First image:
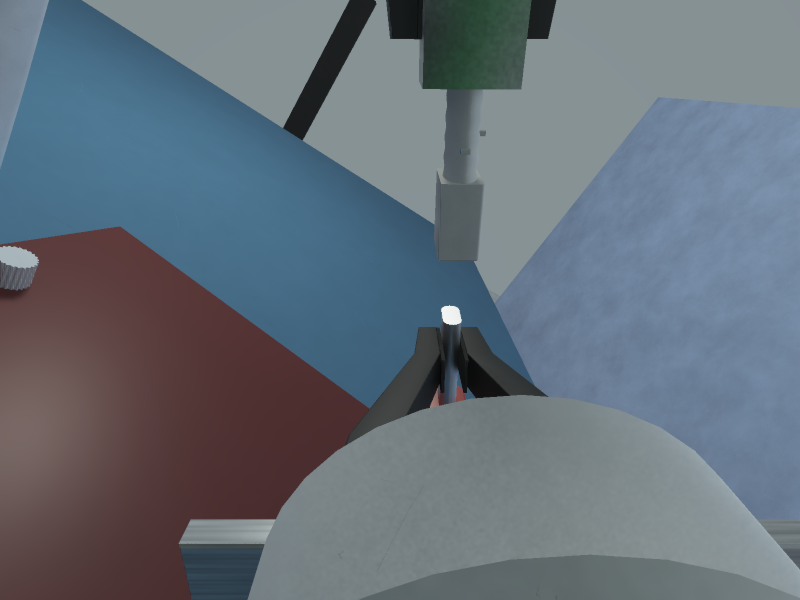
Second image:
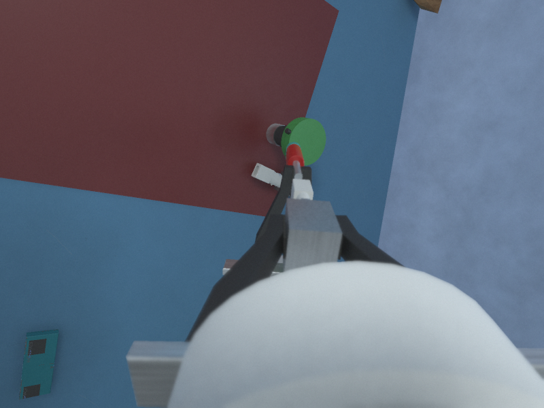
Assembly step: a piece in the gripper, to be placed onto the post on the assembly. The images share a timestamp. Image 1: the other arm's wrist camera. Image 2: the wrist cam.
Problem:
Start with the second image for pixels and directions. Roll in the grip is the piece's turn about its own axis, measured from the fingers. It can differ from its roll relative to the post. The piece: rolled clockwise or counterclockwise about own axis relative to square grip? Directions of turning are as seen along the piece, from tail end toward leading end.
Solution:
Clockwise
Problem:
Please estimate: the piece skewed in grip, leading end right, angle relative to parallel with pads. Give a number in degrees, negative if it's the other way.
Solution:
0
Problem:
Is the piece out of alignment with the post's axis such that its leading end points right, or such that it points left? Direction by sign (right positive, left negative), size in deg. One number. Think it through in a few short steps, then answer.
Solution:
Leading end at (299, 191)
50 mm back along its center line: (306, 225)
If it were straight, that would be at (305, 225)
The difference has a component of 0.5 px right
At about 1.9 px/mm, that's 0.5 / 1.9 = 0.3 mm
Its tail end leans asin(0.3 / 50) = 0° that way
So: 0
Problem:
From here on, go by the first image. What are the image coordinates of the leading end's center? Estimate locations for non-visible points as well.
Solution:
(454, 249)
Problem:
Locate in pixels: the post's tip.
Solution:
(451, 314)
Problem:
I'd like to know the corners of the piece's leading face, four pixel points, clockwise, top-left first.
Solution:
(433, 238), (470, 238), (478, 261), (437, 261)
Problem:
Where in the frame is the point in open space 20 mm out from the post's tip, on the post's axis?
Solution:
(454, 257)
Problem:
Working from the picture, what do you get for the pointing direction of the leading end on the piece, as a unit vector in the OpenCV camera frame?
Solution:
[-0.01, 0.88, 0.47]
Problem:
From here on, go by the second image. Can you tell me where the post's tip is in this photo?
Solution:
(298, 181)
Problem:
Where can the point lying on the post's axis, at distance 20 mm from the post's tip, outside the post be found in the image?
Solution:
(299, 190)
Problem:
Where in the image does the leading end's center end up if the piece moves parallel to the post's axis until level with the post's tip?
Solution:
(298, 180)
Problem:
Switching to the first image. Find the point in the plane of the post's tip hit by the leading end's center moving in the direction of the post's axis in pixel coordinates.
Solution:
(451, 314)
